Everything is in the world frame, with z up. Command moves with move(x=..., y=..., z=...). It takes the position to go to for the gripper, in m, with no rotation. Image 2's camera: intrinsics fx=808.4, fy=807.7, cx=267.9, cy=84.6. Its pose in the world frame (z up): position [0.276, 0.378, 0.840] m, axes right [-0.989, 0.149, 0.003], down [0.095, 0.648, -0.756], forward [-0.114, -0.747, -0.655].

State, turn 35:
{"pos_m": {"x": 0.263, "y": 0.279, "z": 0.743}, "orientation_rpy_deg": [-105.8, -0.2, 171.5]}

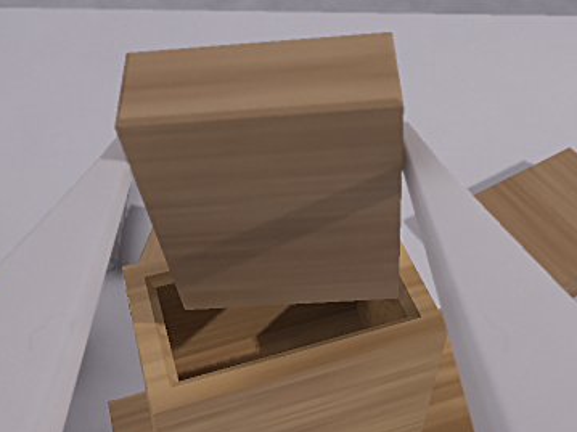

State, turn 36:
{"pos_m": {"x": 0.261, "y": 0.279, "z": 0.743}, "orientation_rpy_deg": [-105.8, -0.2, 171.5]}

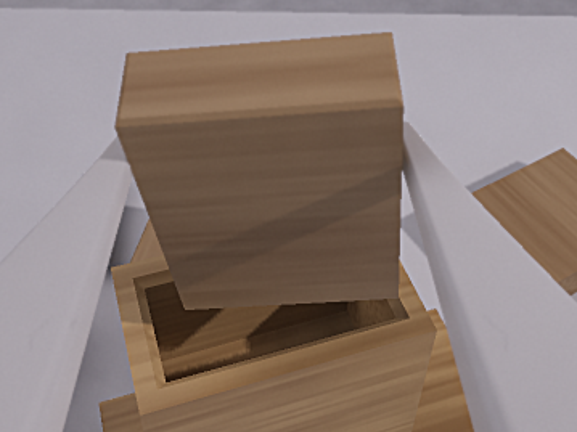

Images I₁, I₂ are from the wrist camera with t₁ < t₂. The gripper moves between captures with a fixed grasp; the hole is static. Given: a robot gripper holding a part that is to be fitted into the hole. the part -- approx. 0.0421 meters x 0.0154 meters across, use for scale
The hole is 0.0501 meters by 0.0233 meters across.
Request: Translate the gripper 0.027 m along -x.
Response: move(x=0.234, y=0.279, z=0.743)

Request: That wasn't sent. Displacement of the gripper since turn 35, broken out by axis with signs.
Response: {"x": -0.002, "y": 0.000, "z": 0.000}

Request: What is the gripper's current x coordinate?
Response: 0.261 m

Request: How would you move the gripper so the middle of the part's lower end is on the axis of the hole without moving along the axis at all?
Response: move(x=0.265, y=0.276, z=0.743)
